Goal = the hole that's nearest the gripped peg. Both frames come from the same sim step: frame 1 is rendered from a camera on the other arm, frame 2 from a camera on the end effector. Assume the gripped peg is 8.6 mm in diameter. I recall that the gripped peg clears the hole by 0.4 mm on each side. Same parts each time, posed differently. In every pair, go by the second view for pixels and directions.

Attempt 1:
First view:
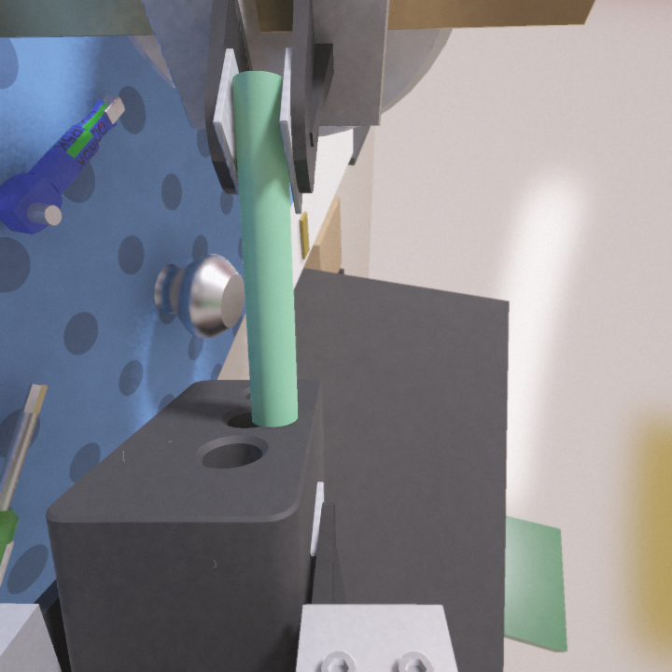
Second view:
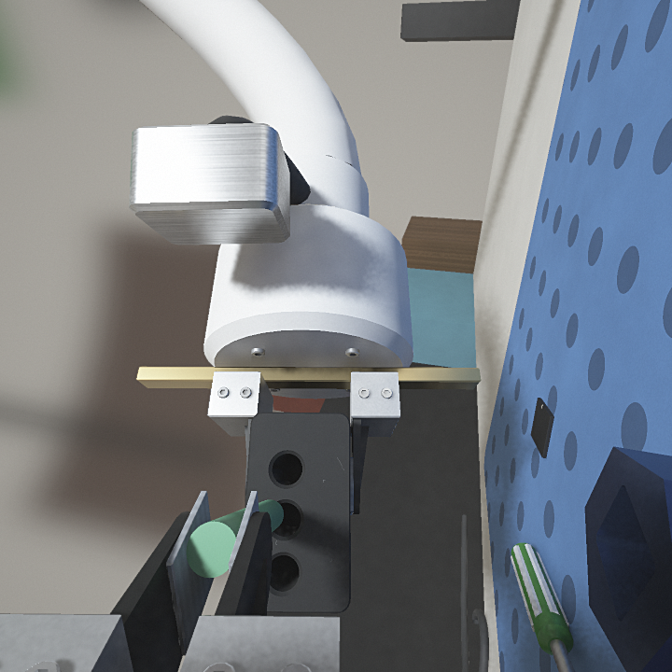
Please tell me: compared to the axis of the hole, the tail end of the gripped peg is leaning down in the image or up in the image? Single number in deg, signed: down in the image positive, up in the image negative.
0.0
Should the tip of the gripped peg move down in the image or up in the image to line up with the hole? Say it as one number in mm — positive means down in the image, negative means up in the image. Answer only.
1.3
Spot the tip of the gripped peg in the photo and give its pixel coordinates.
[269, 515]
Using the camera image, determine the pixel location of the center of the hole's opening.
[284, 519]
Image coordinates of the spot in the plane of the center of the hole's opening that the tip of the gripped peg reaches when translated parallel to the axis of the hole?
[269, 514]
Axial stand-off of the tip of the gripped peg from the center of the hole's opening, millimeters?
0.1 mm

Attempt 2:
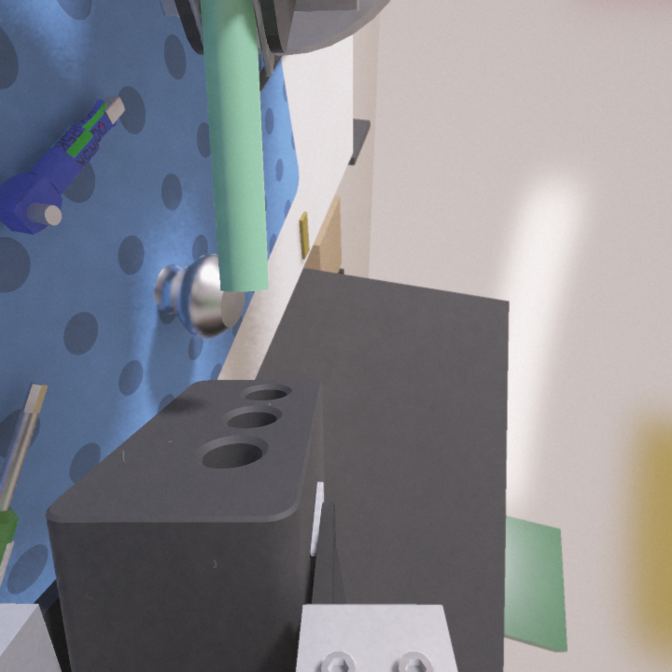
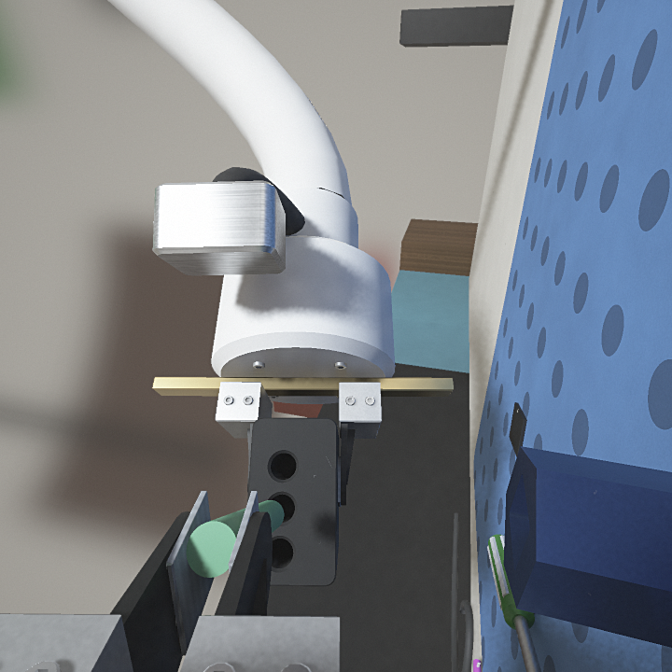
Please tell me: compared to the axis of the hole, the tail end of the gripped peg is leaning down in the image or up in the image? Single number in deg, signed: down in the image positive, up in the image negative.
0.0
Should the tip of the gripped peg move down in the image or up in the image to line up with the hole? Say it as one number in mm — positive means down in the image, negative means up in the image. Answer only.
0.0
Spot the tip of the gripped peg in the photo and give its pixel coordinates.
[269, 515]
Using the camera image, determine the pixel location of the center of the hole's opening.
[281, 508]
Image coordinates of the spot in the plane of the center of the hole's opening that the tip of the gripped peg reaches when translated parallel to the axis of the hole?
[281, 508]
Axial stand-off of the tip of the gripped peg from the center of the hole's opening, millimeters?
24.3 mm
